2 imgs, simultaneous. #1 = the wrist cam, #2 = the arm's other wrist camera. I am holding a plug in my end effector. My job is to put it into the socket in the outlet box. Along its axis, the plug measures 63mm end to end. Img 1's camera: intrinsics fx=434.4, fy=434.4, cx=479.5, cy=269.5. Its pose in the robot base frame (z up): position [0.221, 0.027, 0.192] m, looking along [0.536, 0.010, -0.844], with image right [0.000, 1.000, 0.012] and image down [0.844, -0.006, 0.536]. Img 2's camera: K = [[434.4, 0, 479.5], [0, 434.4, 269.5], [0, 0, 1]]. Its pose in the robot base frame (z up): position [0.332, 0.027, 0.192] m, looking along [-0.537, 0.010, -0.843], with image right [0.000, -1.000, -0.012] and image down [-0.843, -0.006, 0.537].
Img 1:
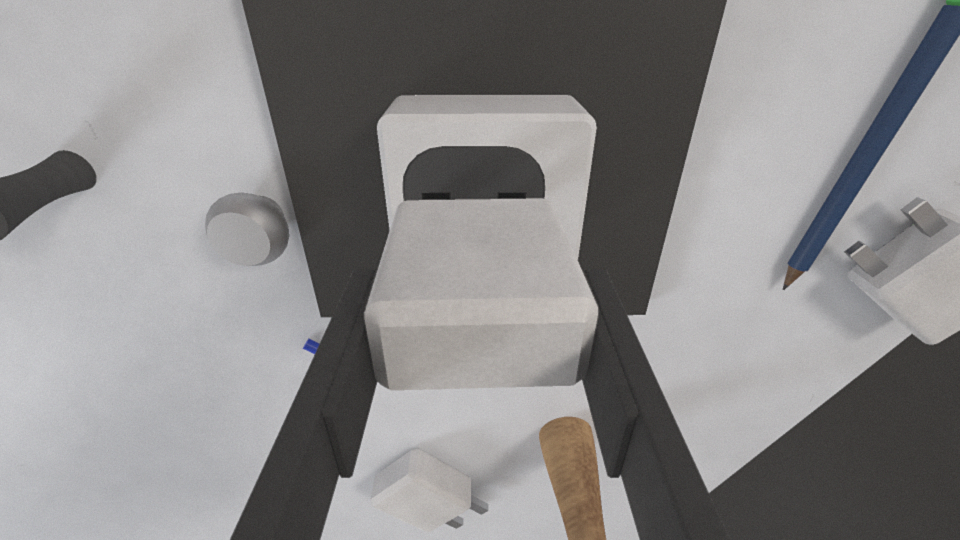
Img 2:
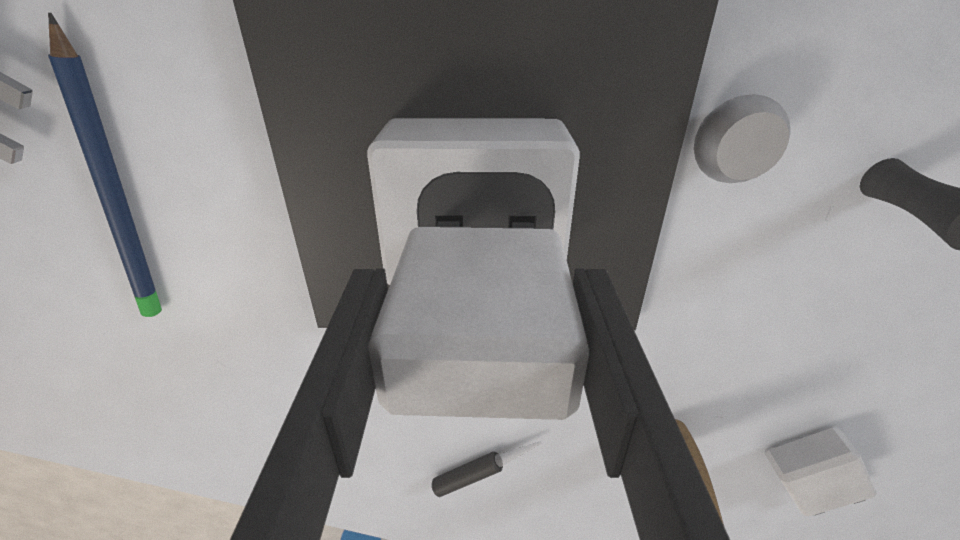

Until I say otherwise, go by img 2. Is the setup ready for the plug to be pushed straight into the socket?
Yes. It's lined up and straight, so guide it straight in.
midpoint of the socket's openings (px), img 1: [474, 202]
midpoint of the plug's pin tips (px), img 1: [473, 204]
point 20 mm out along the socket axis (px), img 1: [474, 233]
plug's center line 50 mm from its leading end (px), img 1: [480, 309]
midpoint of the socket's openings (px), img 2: [485, 224]
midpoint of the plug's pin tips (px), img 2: [485, 227]
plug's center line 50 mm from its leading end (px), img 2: [479, 340]
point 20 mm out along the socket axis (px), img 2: [485, 258]
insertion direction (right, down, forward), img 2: [0.01, -0.54, 0.84]
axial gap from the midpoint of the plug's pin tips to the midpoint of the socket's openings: 1.7 mm
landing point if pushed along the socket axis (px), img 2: [485, 224]
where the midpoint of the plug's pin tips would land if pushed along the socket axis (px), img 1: [473, 202]
